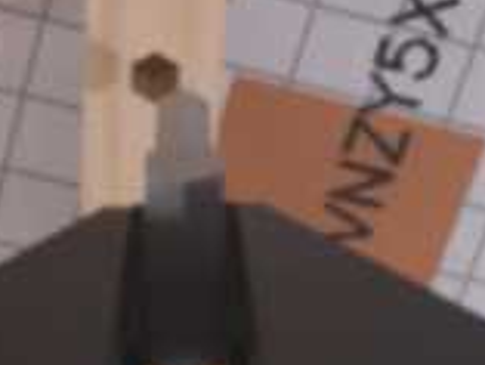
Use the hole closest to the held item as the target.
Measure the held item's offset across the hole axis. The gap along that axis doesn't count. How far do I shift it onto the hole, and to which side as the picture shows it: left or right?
3.8 mm to the left
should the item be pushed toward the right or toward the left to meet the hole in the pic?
toward the left
